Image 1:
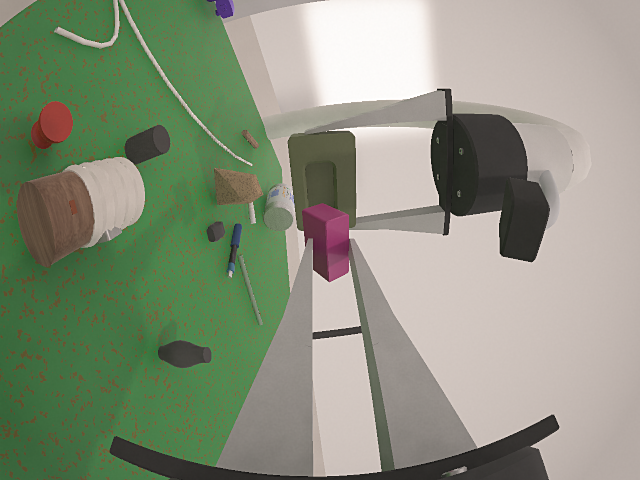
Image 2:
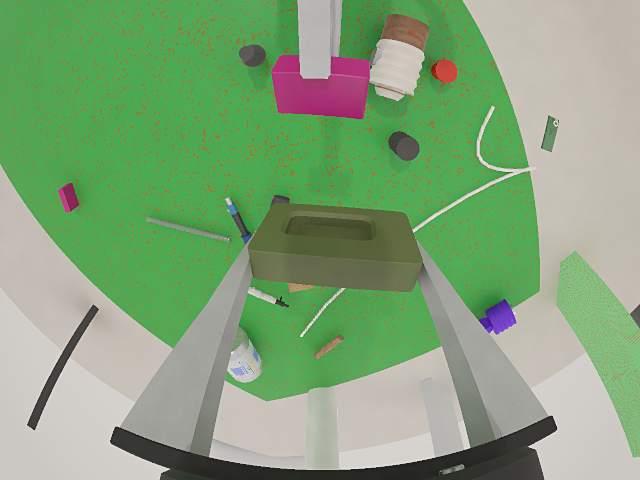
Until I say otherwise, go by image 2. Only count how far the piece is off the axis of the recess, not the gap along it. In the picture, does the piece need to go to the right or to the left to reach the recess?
It needs to go to the right.
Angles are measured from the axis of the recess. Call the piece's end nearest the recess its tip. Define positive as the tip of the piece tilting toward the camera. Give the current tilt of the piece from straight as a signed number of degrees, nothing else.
-35
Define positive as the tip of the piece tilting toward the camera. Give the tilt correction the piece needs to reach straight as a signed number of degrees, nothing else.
35
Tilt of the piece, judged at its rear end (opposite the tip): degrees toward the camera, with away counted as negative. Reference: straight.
35°
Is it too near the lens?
No
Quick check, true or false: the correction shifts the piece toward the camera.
True
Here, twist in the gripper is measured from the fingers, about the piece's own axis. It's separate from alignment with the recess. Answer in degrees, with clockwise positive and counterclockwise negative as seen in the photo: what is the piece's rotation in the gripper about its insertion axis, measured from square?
-5°
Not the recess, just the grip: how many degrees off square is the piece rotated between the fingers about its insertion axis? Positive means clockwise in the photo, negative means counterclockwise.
-5°
